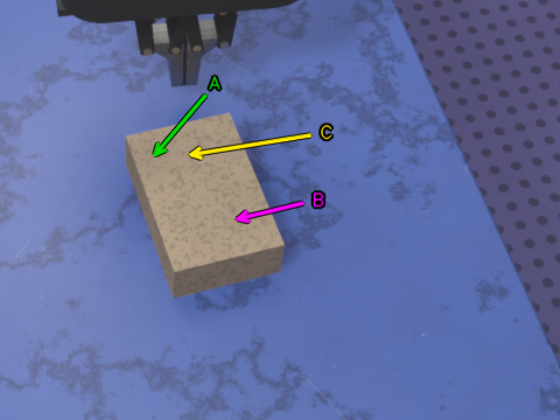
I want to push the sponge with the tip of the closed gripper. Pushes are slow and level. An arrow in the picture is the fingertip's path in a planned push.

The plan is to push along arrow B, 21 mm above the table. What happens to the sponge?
It slides, and turns clockwise by about 20° (seen from above).
